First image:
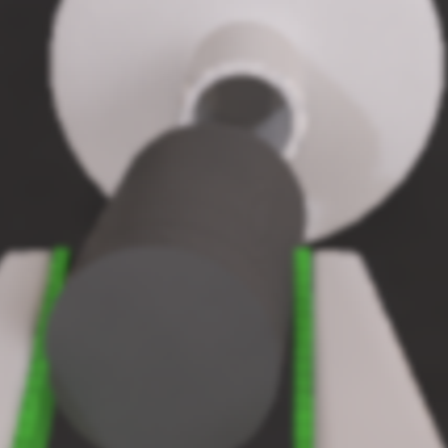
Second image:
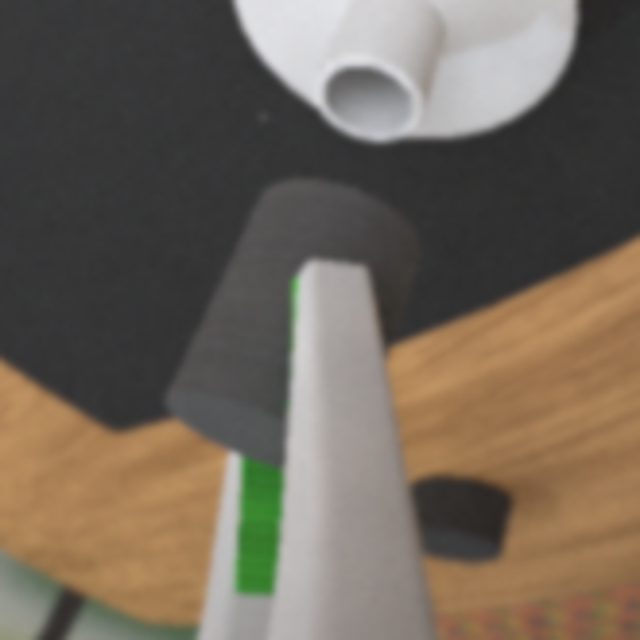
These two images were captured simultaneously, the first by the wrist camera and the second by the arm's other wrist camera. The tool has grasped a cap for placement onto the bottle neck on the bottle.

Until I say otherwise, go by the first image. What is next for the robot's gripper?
Swing the cap's back end 6° to the right, pivoting on its leading end. Shift the cap 2 mm to the right and 2 mm nearer to the camera. Then push it straight on.
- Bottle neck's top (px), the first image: (241, 123)
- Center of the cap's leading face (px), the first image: (211, 212)
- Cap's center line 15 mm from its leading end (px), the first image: (185, 286)
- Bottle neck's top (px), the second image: (368, 101)
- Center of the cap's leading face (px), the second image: (338, 229)
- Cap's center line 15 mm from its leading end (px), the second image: (295, 340)
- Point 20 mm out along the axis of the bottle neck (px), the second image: (325, 221)
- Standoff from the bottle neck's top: 19 mm
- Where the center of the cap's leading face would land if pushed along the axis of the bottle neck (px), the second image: (376, 118)
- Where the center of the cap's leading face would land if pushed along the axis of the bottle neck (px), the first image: (221, 139)
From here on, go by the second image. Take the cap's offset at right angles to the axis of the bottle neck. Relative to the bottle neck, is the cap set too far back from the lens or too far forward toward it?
Too far back from the lens, 3 mm.
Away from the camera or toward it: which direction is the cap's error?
Away from the camera.
